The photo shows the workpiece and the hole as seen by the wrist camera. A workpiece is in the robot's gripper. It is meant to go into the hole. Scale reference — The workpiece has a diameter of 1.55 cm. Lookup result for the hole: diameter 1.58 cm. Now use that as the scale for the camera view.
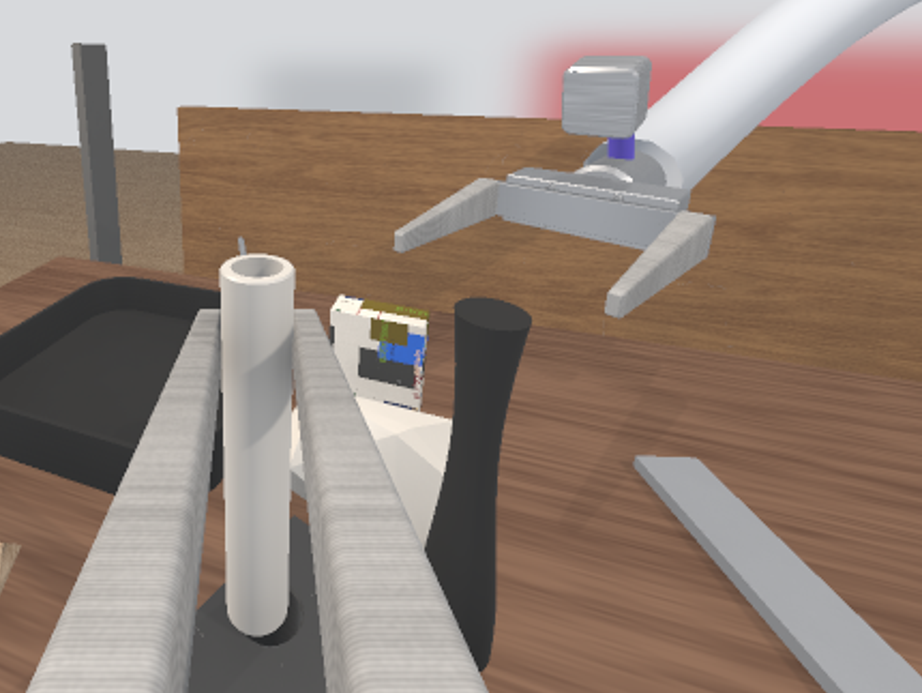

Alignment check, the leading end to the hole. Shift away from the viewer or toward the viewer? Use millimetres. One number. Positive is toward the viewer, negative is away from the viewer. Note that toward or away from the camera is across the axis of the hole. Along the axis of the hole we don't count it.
+0.1

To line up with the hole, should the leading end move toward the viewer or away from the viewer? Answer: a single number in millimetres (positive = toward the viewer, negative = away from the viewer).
+0.1
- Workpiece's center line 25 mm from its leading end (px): (257, 525)

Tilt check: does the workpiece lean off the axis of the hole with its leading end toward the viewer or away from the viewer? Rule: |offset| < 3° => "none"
none
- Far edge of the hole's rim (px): (269, 581)
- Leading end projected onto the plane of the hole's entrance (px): (257, 610)
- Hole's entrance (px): (270, 611)

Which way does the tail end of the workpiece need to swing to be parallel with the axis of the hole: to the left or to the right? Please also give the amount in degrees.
0.0°
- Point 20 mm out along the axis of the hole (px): (270, 549)
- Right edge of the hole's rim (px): (301, 611)

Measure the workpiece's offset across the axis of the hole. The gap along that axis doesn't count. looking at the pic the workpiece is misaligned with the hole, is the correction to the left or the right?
to the right

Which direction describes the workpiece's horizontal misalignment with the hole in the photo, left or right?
Left
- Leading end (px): (257, 604)
